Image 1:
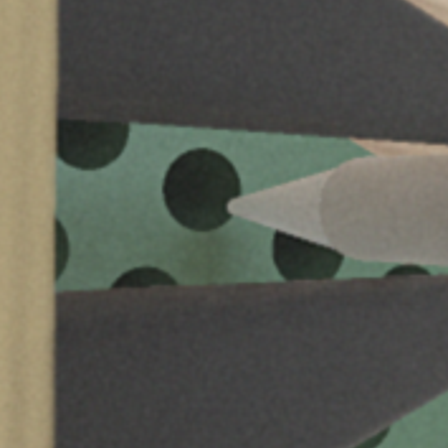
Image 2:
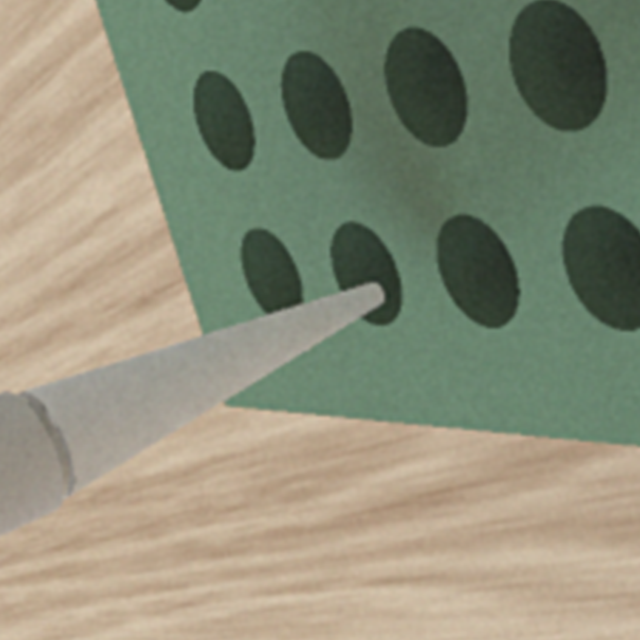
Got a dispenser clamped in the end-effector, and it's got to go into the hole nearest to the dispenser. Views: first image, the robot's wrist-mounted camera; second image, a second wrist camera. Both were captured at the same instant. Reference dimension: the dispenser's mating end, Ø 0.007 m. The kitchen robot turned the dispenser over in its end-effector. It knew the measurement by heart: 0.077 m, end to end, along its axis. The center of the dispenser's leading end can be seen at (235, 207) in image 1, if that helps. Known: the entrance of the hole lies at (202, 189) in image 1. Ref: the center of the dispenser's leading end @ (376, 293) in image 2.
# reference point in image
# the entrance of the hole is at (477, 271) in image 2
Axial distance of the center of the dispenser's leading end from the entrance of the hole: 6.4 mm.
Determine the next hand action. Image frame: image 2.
Move the dispenser 1.4 mm down in the image and 0.8 mm toward the camera. Then slide it straight in.

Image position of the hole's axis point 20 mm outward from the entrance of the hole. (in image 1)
(295, 189)

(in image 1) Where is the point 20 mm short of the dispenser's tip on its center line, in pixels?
(335, 208)

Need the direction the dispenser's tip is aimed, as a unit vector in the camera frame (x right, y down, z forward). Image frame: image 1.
[-0.56, -0.01, 0.83]

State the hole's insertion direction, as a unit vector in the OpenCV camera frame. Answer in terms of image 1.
[-0.56, -0.01, 0.83]

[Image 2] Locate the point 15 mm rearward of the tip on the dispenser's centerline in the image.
(172, 386)

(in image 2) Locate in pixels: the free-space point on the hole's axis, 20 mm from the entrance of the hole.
(206, 395)

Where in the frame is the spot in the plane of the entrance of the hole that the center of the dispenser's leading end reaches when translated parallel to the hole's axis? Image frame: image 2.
(460, 255)

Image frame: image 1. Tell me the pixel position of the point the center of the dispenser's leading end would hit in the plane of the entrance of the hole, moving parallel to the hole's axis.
(207, 206)
